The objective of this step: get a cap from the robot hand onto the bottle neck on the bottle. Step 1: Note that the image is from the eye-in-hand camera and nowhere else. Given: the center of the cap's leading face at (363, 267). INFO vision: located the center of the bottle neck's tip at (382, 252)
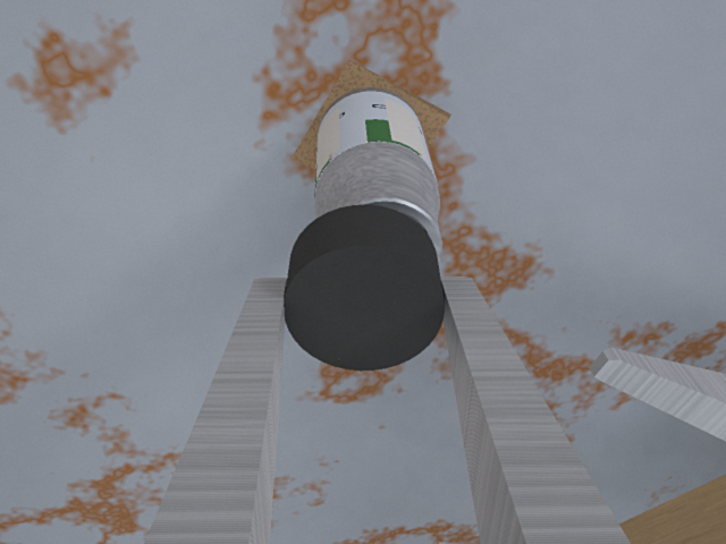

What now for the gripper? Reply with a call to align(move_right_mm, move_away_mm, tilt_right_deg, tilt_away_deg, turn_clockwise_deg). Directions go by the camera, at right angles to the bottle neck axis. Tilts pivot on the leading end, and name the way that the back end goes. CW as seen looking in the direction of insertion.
align(4.8, 3.8, 2, -3, 0)
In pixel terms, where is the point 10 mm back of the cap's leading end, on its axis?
(363, 294)
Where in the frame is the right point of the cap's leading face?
(437, 262)
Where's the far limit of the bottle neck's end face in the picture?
(386, 299)
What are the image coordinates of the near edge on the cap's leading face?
(357, 204)
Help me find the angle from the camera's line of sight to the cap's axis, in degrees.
36
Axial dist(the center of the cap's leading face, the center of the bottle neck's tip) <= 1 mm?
no
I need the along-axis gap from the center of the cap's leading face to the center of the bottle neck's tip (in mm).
12
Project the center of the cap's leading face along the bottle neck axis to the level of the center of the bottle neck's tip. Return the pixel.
(361, 241)
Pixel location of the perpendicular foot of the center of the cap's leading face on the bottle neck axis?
(385, 279)
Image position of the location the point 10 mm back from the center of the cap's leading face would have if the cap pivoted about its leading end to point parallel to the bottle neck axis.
(365, 292)
